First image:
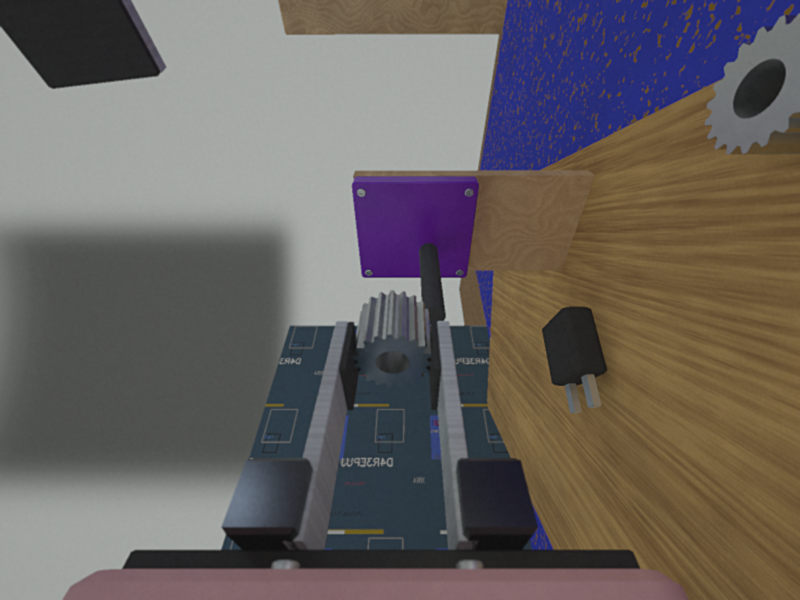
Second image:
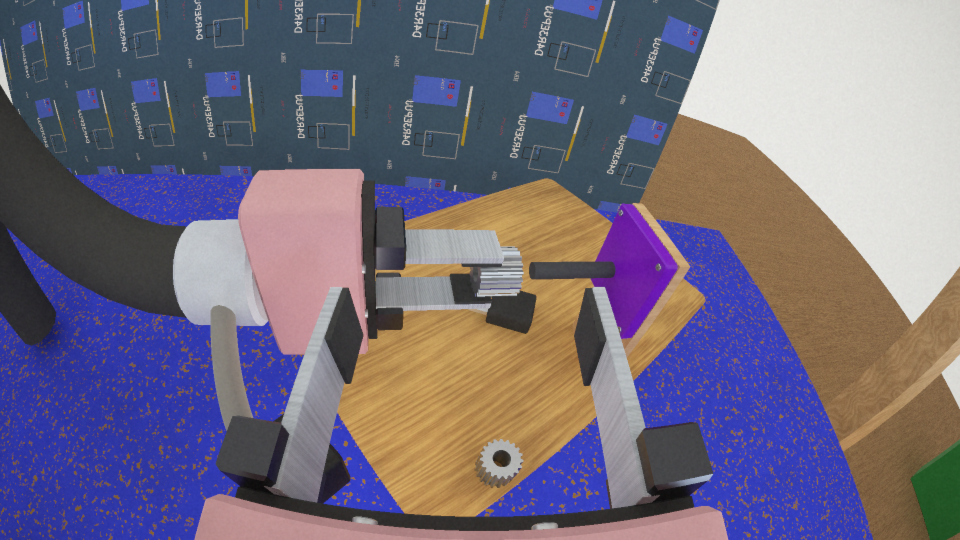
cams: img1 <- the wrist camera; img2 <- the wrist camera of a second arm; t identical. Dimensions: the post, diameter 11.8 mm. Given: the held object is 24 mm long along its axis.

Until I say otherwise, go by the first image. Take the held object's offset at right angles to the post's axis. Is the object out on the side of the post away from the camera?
No

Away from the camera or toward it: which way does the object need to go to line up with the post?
away

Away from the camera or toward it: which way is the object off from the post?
toward

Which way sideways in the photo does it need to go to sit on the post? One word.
right
